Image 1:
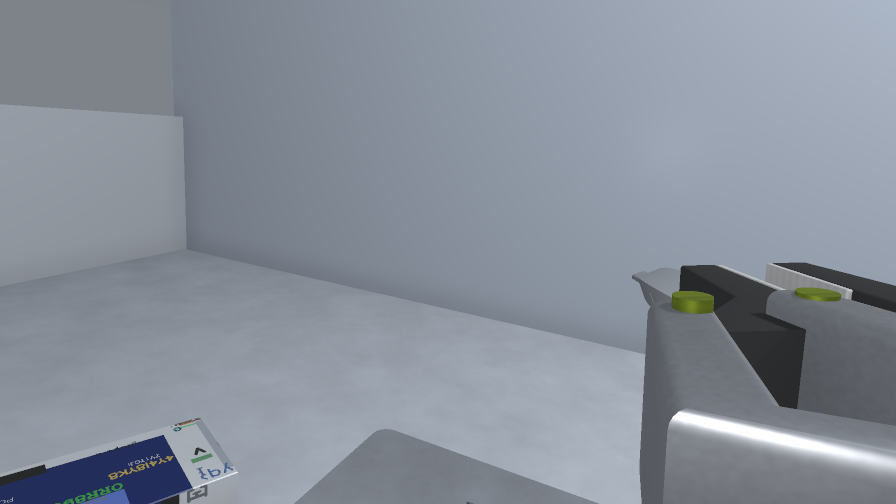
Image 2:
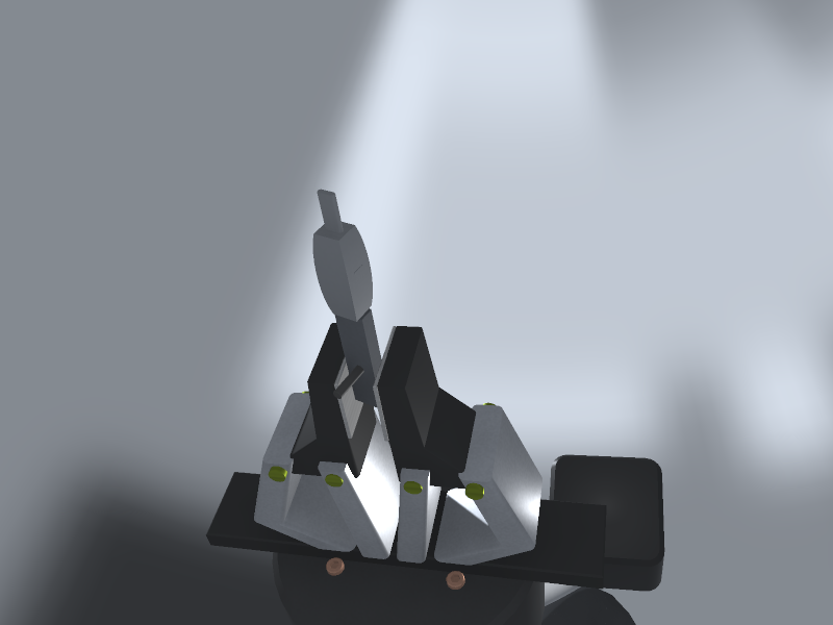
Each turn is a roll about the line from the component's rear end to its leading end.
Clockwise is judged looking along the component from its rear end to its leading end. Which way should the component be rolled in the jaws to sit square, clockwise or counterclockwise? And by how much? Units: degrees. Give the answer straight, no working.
clockwise, 20 degrees
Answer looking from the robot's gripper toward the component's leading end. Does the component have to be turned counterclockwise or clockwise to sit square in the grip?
clockwise
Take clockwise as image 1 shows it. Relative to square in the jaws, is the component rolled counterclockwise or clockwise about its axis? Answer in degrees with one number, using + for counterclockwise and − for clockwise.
20
